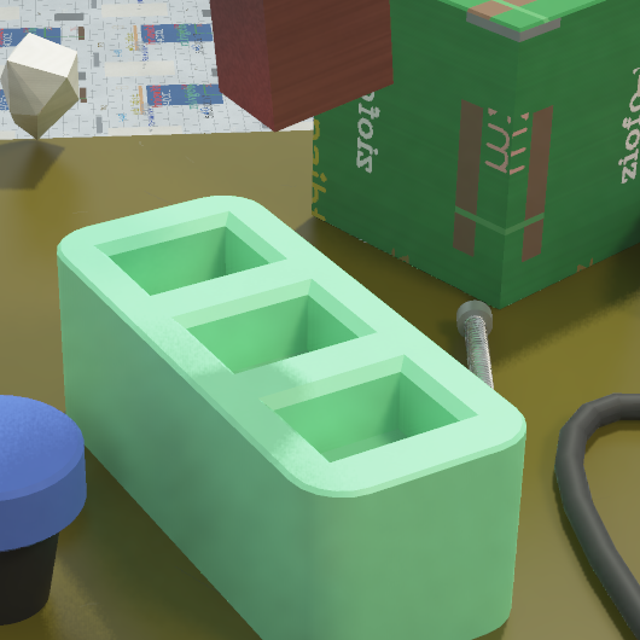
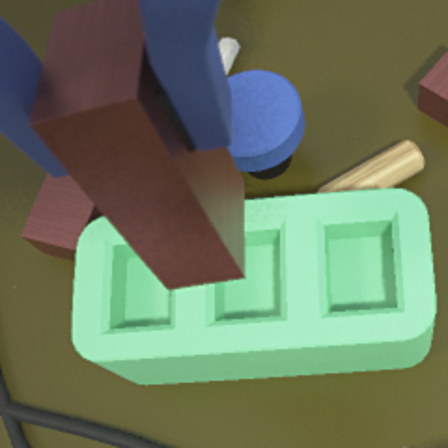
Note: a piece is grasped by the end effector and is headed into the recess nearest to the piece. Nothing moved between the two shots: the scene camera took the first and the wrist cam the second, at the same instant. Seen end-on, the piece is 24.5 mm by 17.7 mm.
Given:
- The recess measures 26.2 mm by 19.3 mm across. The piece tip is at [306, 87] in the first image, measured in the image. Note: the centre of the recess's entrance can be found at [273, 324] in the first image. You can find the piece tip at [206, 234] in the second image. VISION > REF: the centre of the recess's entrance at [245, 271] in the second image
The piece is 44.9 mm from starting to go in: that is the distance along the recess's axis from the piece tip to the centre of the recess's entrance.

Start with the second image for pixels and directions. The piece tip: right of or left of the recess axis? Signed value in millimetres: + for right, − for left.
1.4

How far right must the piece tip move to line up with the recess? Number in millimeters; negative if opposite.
-1.4

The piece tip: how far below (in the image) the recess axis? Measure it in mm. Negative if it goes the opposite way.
6.6

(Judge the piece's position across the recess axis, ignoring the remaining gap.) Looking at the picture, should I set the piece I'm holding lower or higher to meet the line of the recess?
higher

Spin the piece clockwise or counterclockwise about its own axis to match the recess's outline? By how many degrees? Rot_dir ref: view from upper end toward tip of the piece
Clockwise, 3 deg

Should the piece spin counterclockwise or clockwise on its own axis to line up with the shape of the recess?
Clockwise

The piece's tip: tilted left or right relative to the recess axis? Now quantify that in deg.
Right, 4 deg

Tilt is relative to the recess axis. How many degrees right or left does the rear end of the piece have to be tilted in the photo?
4° right.

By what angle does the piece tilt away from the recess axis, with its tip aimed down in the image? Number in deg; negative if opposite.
7

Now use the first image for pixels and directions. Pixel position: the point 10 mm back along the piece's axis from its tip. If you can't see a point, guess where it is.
[302, 36]

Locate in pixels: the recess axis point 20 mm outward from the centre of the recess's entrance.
[274, 227]

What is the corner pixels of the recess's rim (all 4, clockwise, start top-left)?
[185, 319], [308, 285], [362, 330], [236, 366]

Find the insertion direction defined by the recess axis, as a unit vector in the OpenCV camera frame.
[-0.01, 0.84, 0.55]

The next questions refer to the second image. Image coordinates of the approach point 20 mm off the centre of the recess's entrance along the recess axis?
[228, 246]

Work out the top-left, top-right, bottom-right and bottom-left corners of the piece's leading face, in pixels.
[171, 195], [244, 181], [246, 278], [167, 290]

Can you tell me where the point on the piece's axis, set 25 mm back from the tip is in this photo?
[166, 172]

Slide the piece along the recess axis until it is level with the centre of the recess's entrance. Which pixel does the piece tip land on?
[249, 294]

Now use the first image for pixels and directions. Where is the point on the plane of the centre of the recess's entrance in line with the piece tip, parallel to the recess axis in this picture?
[302, 313]
